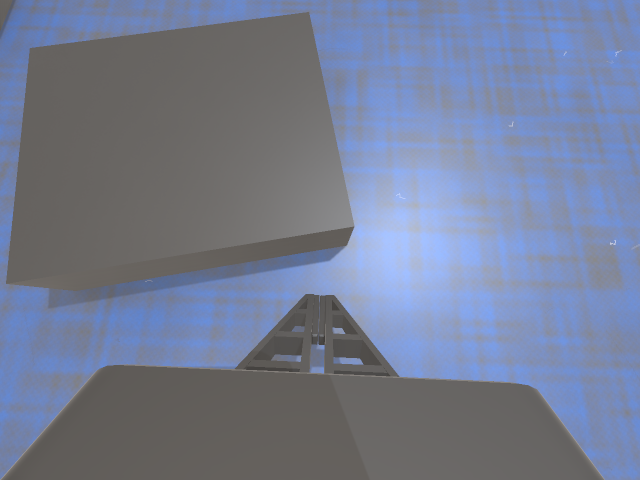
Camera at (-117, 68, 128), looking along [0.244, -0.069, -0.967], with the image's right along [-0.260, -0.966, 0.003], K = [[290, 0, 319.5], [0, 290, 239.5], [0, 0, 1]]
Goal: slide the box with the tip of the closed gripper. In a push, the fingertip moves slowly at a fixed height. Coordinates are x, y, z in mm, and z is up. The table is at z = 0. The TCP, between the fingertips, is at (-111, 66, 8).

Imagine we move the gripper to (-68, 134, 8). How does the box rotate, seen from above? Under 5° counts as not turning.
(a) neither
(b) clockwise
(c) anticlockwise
b
